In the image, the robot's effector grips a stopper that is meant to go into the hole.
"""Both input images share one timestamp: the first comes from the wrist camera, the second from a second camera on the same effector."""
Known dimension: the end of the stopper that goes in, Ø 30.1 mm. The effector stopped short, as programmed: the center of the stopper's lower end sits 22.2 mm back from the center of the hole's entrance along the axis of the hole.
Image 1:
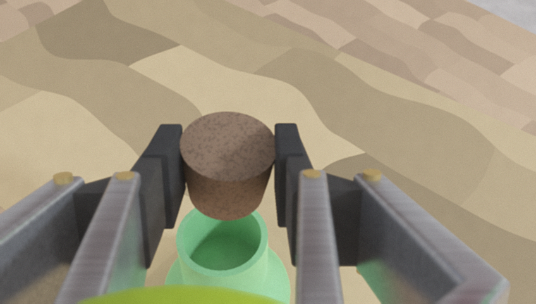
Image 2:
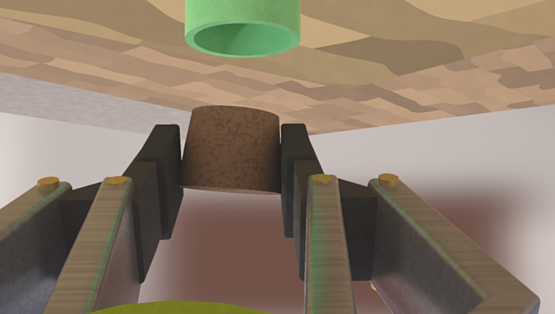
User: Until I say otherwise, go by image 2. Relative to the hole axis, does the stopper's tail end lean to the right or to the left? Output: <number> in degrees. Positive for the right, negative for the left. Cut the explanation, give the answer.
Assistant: -5
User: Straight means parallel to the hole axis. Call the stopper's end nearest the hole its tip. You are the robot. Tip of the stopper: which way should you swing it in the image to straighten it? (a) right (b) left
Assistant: b
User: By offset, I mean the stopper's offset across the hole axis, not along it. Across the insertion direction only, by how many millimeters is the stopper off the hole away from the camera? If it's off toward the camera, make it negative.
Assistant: +4.8 mm
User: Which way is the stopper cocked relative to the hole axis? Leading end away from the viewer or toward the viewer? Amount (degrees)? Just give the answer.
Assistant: toward, 1°
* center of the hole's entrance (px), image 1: (222, 235)
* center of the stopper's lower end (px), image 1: (226, 190)
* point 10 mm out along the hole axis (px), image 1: (220, 220)
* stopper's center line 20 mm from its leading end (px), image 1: (228, 152)
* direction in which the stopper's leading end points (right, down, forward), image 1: [-0.10, 0.68, 0.72]
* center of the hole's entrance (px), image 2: (243, 40)
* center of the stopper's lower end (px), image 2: (235, 114)
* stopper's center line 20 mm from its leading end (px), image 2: (230, 178)
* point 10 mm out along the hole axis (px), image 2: (243, 72)
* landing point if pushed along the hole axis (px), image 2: (235, 45)
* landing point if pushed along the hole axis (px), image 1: (228, 225)
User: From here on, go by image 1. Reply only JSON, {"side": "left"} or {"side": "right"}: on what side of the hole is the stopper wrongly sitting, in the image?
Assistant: {"side": "right"}
